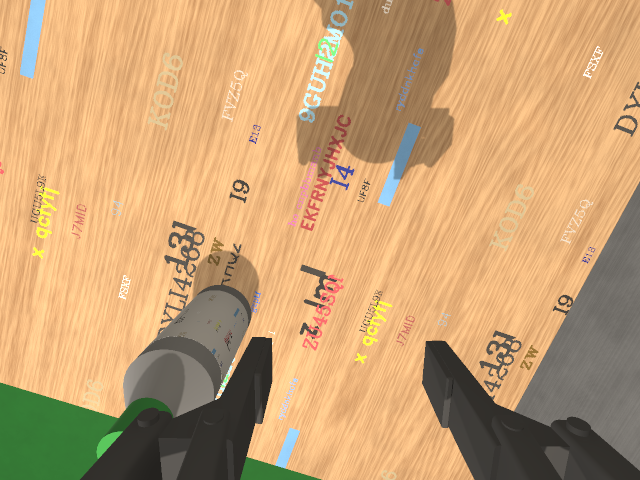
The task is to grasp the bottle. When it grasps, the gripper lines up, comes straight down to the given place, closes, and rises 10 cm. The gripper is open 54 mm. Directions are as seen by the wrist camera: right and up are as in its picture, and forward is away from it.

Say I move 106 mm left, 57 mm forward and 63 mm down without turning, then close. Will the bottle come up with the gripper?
Yes.

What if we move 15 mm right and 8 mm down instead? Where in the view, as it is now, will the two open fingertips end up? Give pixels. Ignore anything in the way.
(315, 380) and (466, 383)

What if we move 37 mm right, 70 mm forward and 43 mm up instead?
(355, 239) and (451, 241)

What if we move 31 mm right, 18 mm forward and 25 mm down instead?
(353, 405) and (485, 408)

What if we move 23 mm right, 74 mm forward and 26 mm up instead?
(329, 270) and (424, 271)

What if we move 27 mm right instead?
(348, 358) and (499, 362)

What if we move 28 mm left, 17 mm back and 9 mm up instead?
(174, 347) and (348, 350)

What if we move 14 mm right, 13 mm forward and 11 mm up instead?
(312, 319) and (449, 322)
